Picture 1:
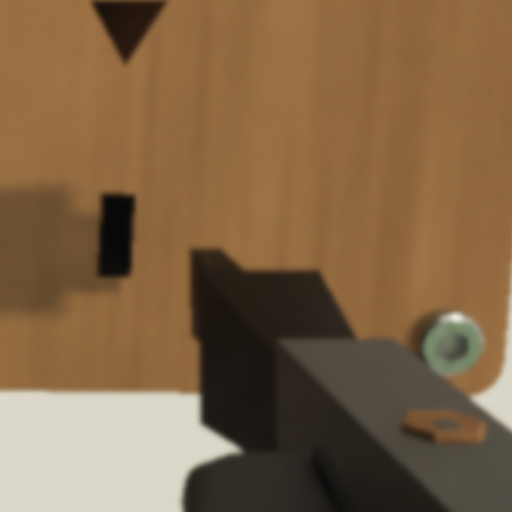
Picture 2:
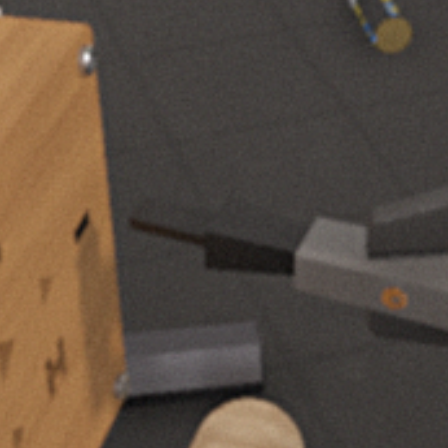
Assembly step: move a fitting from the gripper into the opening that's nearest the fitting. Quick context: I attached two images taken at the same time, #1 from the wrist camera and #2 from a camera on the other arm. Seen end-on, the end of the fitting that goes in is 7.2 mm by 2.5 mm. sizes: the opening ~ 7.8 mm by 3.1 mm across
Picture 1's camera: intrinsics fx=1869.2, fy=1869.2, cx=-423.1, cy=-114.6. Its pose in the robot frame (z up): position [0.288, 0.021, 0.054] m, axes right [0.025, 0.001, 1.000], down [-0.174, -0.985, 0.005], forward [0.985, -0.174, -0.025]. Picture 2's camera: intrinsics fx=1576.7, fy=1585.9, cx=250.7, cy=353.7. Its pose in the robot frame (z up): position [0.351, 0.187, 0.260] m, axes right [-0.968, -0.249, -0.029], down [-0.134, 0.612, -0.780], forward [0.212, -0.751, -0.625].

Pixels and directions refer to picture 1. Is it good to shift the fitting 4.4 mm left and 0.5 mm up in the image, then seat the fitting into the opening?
Not yet. Swing the fitting's rear end 3 degrees right and 7 degrees down in the image, pivoting on its tip. Then make that move, and push it straight in.

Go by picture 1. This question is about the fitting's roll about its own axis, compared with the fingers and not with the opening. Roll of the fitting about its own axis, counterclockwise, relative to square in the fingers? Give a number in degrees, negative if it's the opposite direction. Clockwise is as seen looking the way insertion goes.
2
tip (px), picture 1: (204,289)
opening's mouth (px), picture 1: (116,235)
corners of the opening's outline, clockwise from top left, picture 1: (101,193), (136,193), (131,277), (96,277)
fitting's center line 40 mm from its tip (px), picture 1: (375,470)
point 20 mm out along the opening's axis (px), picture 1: (183,328)
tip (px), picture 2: (137,212)
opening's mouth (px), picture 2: (81,227)
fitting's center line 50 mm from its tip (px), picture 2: (400,275)
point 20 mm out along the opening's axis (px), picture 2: (185,240)
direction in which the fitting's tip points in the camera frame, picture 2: [-0.93, -0.24, 0.26]
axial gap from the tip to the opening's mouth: 11.0 mm
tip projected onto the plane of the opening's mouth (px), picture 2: (80,205)
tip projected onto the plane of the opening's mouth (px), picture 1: (166,241)

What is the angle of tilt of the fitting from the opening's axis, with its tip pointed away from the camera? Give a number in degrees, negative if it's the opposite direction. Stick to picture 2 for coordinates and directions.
4

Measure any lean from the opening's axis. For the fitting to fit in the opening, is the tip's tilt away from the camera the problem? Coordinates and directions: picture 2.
Yes

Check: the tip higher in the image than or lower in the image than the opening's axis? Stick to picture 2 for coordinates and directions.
higher
